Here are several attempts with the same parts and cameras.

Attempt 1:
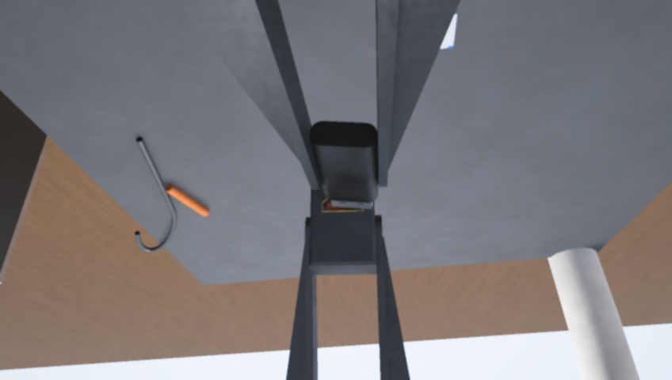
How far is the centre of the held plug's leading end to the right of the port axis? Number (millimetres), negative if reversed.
3.6
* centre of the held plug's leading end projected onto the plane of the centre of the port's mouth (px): (352, 203)
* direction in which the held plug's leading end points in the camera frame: [0.09, 0.41, 0.91]

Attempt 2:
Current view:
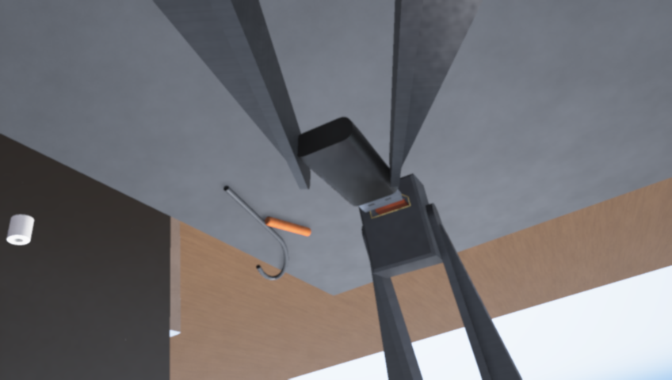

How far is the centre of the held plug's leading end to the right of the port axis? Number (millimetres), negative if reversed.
-0.2

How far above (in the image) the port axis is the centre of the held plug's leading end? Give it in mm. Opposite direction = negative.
0.0
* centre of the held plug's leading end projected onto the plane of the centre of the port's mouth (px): (388, 205)
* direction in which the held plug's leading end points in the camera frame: [0.44, 0.39, 0.81]

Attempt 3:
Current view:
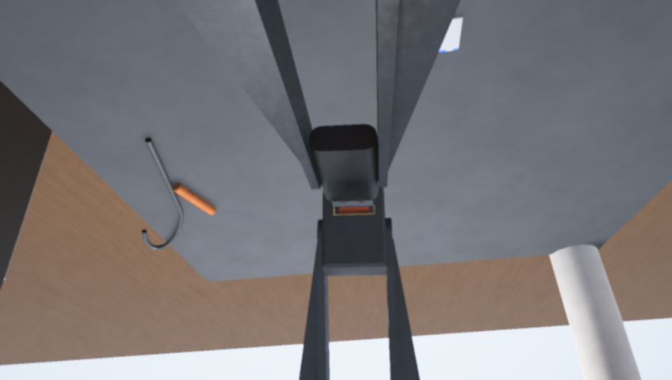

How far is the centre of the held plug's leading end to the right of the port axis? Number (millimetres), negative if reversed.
0.0

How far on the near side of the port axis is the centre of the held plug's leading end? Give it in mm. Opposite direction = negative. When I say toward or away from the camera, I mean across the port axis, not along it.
0.0
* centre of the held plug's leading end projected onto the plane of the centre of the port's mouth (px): (354, 207)
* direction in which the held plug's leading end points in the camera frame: [0.09, 0.37, 0.92]

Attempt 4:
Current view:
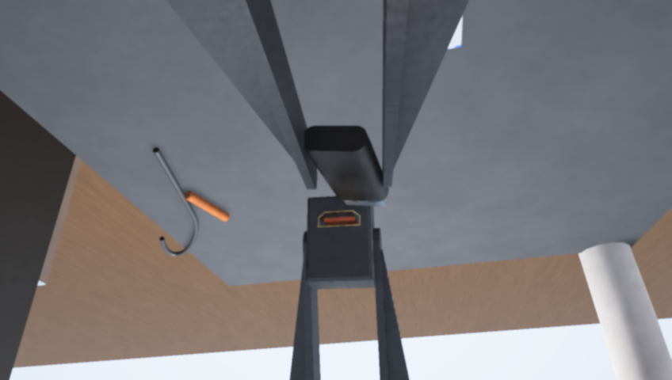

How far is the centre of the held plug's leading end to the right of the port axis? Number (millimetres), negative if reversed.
11.6

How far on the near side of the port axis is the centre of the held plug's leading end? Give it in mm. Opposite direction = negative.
-2.0
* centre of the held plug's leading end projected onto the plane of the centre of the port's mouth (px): (367, 202)
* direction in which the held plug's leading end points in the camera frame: [0.25, 0.37, 0.89]

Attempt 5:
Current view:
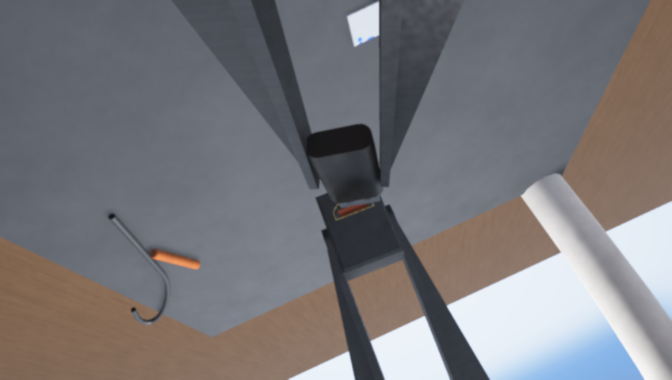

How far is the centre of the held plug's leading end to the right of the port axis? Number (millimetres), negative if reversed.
3.2
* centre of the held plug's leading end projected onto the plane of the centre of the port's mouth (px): (361, 205)
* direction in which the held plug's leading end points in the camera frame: [0.17, 0.34, 0.92]

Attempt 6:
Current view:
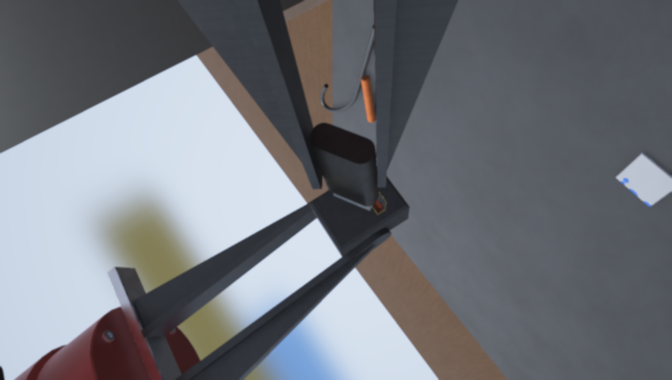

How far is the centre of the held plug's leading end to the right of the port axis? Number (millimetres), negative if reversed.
-6.8

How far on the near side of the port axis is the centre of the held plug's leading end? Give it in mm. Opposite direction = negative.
4.4
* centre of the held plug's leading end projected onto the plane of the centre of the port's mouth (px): (356, 208)
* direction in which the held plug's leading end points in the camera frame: [0.11, 0.32, 0.94]
